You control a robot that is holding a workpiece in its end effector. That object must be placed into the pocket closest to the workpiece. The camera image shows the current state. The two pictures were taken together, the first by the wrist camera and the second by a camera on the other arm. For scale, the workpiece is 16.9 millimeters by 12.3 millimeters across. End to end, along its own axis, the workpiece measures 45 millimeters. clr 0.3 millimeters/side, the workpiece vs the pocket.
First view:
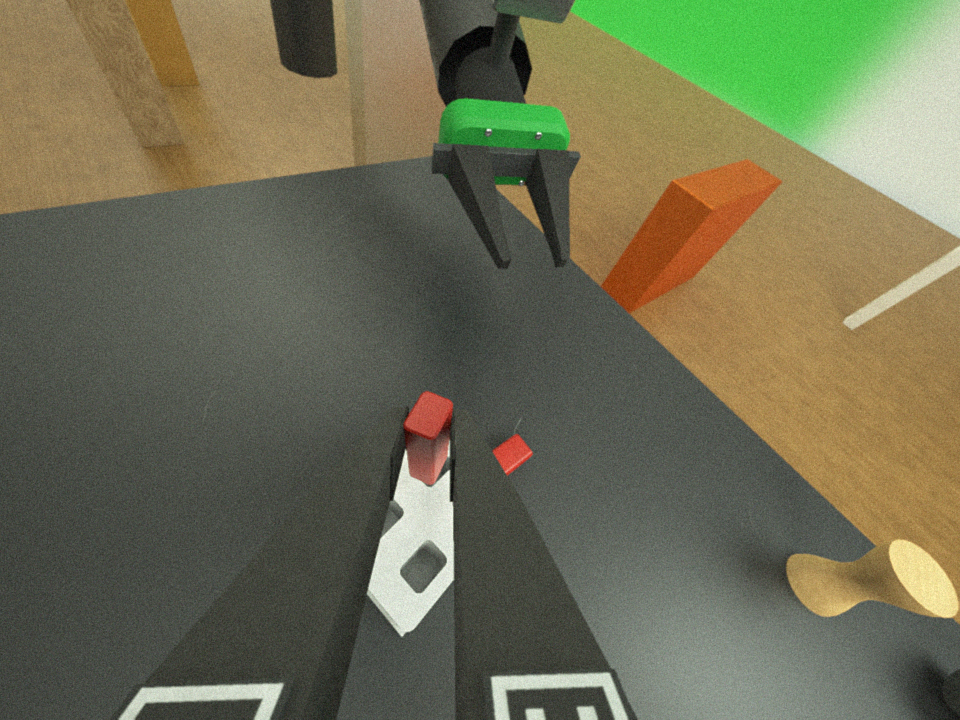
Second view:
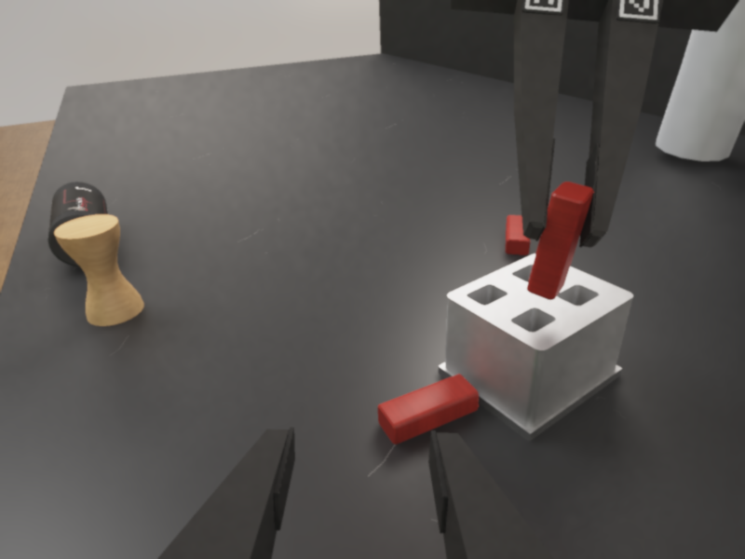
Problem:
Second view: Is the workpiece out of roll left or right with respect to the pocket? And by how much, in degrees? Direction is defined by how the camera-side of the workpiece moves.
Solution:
right, 19.6°
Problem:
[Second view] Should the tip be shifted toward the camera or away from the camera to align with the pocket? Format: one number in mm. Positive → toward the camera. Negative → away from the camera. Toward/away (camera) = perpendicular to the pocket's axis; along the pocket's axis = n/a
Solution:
4.1
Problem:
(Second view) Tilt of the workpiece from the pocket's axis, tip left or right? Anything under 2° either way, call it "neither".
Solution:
left
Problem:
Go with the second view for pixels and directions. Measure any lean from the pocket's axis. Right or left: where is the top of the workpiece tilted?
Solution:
right
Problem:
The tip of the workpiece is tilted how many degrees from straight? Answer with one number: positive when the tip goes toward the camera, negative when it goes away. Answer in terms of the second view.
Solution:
-2.1°
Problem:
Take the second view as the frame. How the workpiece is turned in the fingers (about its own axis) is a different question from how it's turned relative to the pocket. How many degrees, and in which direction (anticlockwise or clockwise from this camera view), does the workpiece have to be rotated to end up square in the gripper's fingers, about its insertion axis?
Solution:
22.7°, anticlockwise
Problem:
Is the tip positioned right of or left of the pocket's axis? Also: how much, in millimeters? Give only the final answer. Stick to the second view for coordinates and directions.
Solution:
right, 3.0 mm
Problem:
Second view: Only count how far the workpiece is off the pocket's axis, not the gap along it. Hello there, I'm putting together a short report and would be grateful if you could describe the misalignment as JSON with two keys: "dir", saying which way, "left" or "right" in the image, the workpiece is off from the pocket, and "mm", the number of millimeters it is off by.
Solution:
{"dir": "right", "mm": 3.0}
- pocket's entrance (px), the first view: [433, 466]
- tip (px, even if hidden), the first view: [428, 463]
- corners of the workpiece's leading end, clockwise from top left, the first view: [425, 444], [447, 453], [431, 484], [409, 474]
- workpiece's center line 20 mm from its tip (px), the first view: [428, 444]
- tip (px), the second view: [545, 288]
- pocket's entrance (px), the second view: [533, 319]
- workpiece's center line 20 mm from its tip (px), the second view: [556, 248]
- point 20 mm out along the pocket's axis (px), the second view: [538, 280]
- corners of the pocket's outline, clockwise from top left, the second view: [508, 320], [534, 306], [558, 318], [532, 333]
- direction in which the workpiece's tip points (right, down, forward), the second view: [-0.05, 0.83, 0.56]
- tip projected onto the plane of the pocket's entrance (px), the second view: [541, 315]
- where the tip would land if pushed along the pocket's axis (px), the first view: [425, 473]
